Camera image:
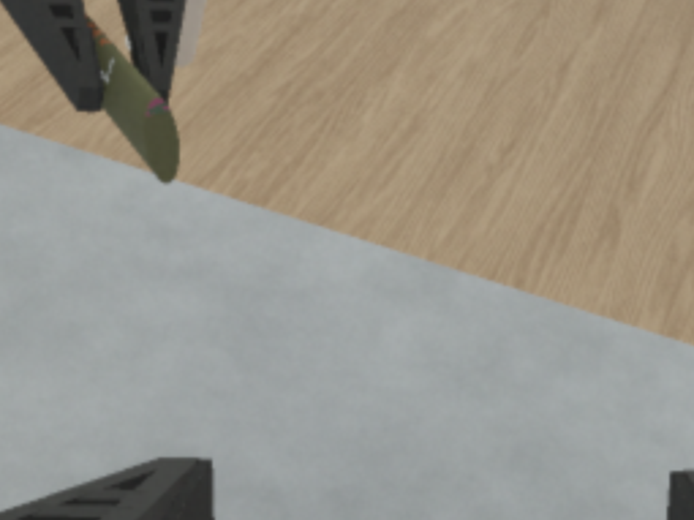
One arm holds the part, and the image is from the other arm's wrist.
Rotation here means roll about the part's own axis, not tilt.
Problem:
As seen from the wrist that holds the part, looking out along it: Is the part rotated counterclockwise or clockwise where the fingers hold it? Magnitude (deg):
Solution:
10° clockwise
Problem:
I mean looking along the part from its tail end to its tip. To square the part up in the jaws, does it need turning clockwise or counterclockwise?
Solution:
counterclockwise
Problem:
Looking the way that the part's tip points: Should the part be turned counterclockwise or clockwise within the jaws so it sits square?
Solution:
counterclockwise
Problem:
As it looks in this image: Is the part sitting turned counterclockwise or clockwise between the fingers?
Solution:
counterclockwise
